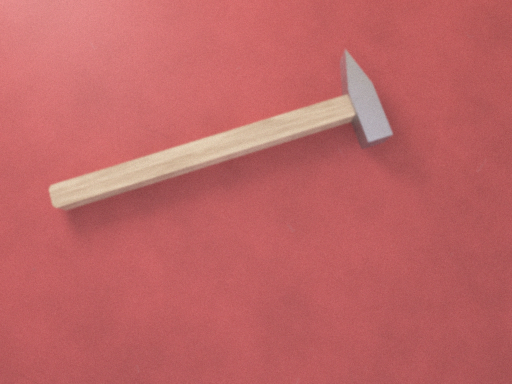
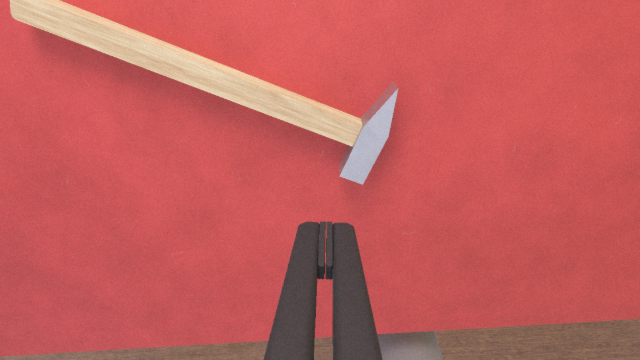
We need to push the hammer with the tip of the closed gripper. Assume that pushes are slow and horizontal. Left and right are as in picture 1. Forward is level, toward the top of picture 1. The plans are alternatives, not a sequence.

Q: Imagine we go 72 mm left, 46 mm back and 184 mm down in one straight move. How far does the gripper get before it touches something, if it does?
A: About 187 mm

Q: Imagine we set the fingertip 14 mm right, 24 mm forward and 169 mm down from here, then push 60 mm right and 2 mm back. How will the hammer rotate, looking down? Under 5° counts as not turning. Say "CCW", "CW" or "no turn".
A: CW

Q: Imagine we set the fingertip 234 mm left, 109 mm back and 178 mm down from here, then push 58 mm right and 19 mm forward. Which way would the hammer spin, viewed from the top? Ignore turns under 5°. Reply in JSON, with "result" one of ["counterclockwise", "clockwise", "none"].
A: {"result": "none"}

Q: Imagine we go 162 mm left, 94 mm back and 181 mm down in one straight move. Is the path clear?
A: No.

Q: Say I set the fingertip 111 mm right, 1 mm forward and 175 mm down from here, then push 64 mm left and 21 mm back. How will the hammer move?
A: It slides along with almost no turn.

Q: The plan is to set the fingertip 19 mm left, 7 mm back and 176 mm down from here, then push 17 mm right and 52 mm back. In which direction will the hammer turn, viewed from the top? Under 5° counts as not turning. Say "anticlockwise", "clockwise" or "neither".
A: anticlockwise

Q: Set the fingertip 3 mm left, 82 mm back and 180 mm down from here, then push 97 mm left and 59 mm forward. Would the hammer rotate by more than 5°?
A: Yes

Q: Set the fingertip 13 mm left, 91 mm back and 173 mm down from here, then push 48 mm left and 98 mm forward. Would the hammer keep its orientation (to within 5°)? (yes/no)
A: no

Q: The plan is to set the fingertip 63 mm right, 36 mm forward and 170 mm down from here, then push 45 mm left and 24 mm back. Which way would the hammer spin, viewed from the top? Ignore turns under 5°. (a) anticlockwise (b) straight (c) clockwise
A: a

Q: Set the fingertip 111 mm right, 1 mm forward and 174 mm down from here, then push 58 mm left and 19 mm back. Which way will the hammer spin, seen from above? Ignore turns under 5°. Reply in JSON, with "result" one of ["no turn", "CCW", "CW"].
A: {"result": "no turn"}

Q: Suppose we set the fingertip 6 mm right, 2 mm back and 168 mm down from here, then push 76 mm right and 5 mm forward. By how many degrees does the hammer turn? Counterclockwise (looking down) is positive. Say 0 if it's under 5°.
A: -42

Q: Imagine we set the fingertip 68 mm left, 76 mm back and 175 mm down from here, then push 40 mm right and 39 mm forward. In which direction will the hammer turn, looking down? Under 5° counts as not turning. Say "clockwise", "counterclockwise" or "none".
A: clockwise

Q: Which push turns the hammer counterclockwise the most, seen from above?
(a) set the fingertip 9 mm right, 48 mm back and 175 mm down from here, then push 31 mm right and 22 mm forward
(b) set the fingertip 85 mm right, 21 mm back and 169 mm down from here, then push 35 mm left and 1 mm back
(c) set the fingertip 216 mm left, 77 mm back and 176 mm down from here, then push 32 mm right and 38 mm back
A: (c)
